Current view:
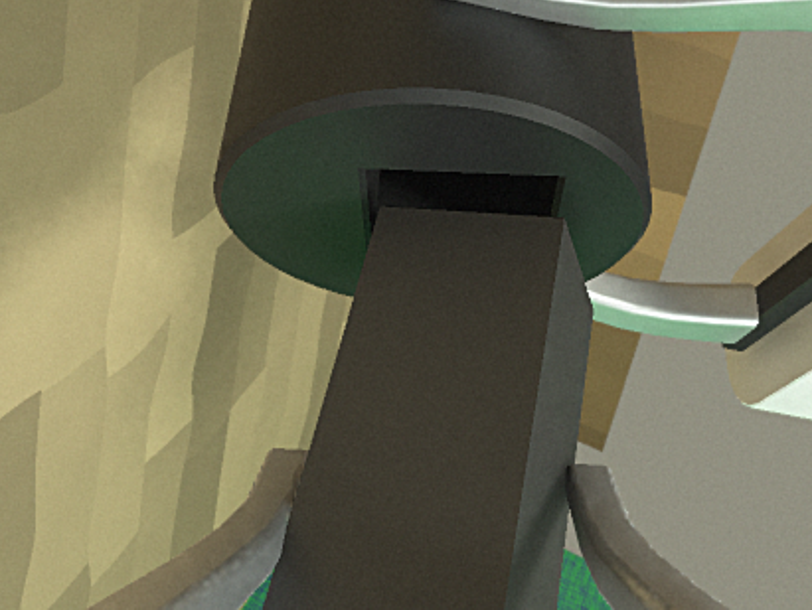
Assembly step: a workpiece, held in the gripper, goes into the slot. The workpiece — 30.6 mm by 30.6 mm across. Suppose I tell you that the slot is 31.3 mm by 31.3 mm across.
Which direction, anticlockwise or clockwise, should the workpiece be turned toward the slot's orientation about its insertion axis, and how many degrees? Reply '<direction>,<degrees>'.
clockwise,16

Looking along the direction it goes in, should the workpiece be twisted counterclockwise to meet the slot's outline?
No.

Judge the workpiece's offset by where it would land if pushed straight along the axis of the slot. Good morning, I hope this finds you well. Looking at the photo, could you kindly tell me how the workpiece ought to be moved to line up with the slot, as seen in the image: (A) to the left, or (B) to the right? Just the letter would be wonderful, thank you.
A

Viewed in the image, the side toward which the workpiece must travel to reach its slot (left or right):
Left

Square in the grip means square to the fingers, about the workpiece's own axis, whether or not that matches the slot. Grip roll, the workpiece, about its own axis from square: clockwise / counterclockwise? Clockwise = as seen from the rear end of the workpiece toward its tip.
Counterclockwise

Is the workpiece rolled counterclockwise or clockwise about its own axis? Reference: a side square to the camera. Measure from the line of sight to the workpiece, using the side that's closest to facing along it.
Counterclockwise

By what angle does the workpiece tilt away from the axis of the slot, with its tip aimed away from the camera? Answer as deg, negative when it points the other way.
1
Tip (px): (490, 258)
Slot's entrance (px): (458, 221)
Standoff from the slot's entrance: 6.2 mm
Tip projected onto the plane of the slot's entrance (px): (490, 224)
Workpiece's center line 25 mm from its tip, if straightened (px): (490, 409)
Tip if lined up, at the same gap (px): (457, 255)
